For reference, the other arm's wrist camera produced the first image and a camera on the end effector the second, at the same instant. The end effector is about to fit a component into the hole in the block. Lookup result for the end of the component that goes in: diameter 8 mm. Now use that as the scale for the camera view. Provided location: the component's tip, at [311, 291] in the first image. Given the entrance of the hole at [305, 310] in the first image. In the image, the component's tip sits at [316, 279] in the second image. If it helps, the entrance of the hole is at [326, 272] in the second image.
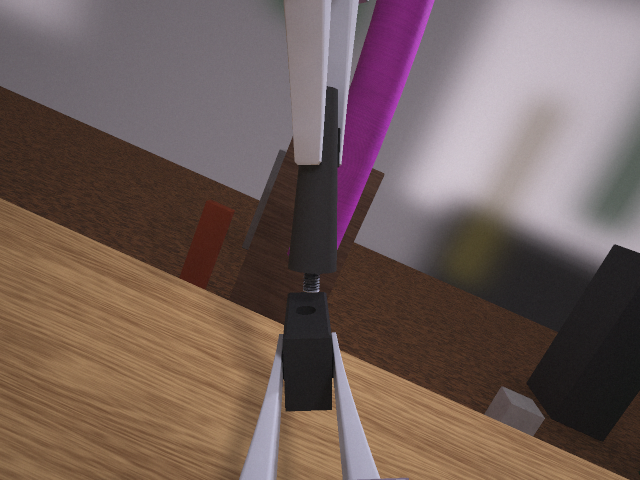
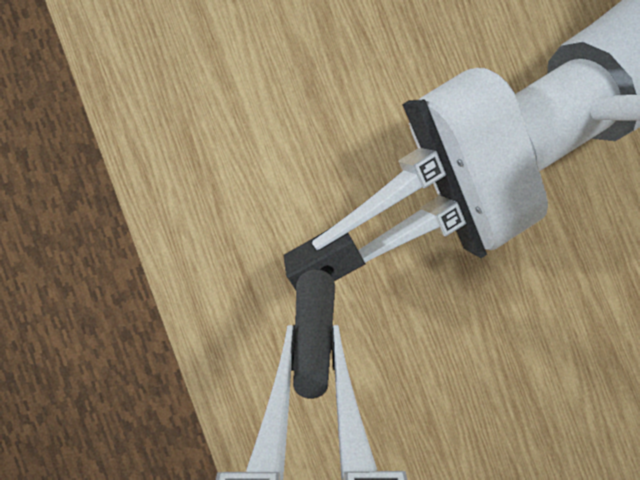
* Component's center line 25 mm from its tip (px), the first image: [314, 237]
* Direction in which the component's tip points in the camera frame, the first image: [-0.06, 0.99, 0.12]
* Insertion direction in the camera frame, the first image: [0.01, 0.97, 0.26]
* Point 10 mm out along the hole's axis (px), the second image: [329, 279]
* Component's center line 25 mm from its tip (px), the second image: [315, 300]
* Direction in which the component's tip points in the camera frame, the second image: [0.02, -0.36, 0.93]
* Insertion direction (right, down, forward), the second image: [-0.14, -0.36, 0.92]
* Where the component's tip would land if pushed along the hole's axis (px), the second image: [315, 274]
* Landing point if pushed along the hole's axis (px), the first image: [311, 303]
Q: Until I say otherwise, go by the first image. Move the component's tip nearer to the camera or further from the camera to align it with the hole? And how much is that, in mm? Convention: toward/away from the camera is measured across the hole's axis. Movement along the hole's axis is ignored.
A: Nearer, 7.0 mm
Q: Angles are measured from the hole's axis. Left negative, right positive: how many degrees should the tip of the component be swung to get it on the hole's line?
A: 4°
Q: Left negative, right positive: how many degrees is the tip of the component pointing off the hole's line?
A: -4°
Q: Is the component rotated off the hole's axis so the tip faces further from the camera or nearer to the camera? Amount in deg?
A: Nearer, 8°
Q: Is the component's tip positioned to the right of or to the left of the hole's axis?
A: Right
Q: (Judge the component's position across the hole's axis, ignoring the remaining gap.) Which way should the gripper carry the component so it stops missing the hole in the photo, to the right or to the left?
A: It should carry it to the left.
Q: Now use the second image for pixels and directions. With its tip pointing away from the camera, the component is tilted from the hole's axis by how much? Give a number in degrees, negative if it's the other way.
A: 2
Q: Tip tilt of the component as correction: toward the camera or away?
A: As correction, the tip should be tilted 2° toward the camera.
